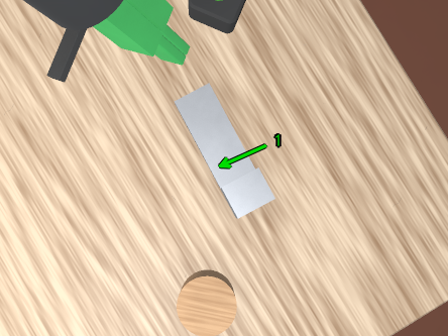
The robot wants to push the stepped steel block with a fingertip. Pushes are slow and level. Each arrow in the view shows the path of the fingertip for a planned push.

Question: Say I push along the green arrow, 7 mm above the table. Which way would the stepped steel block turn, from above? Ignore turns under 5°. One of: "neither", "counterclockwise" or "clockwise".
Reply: counterclockwise
